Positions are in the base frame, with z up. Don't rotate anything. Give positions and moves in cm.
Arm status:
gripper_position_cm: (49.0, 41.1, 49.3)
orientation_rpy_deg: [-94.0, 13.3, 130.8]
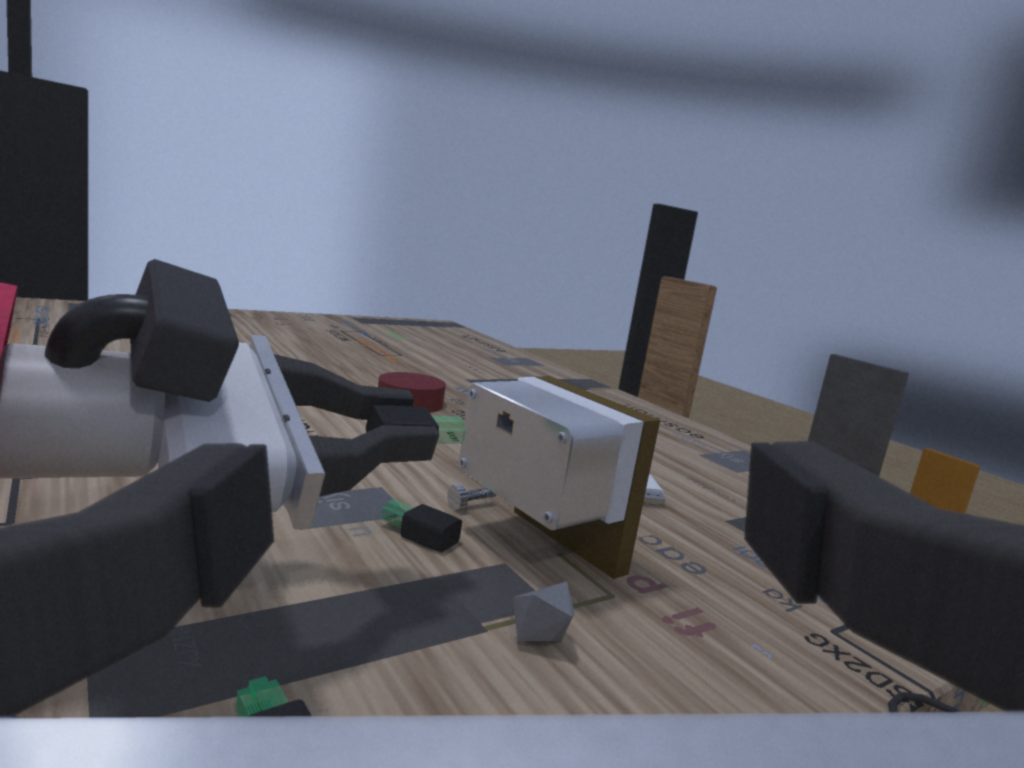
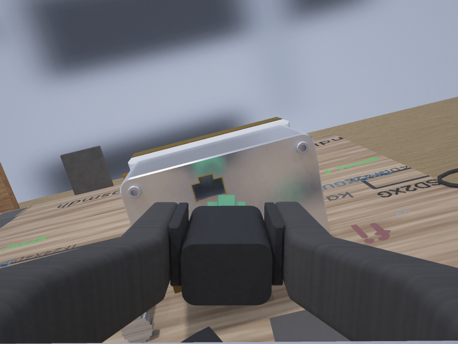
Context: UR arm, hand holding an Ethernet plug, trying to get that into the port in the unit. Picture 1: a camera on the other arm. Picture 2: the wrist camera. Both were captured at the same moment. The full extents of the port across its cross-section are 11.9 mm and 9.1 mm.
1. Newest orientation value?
[-94.0, 13.3, 130.8]
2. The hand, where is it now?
(49.0, 41.1, 49.3)
